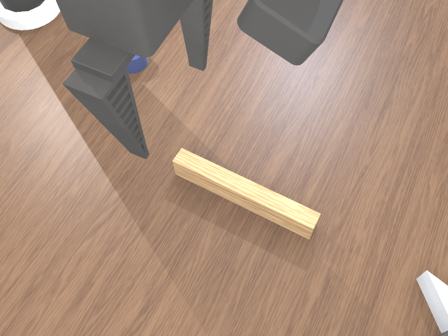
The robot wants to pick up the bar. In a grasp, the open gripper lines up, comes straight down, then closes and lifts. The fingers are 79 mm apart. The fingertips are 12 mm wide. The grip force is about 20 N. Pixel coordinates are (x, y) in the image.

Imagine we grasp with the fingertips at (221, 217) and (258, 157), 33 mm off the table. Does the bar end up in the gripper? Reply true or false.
false
